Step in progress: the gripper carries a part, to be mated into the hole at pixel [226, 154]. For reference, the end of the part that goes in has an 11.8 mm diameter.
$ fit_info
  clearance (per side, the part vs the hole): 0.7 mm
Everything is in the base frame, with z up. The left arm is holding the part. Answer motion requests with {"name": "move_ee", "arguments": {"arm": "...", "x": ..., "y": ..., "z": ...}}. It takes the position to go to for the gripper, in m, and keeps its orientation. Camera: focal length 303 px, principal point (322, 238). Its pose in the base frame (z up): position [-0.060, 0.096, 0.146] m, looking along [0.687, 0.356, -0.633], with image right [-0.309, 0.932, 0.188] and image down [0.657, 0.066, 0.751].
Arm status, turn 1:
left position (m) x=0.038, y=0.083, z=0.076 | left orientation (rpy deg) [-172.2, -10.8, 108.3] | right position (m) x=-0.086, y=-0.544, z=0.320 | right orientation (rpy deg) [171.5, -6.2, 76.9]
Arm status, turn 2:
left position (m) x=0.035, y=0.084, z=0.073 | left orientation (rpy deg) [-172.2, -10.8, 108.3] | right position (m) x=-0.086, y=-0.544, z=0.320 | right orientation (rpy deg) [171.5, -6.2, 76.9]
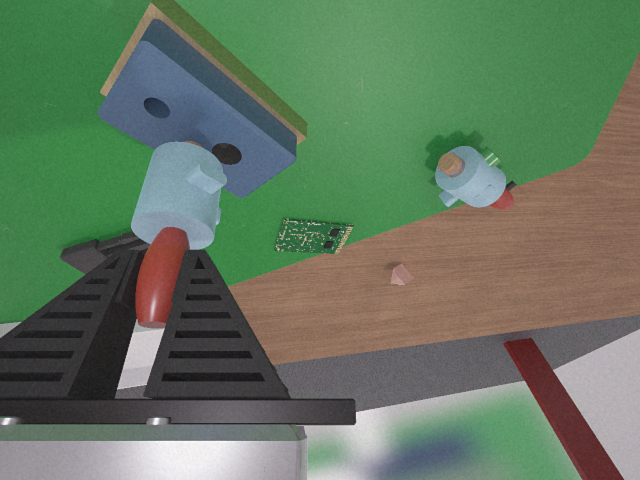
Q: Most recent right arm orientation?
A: [171.5, -6.2, 76.9]
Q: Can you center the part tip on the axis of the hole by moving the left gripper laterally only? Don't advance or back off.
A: {"name": "move_ee", "arguments": {"arm": "left", "x": 0.034, "y": 0.098, "z": 0.075}}
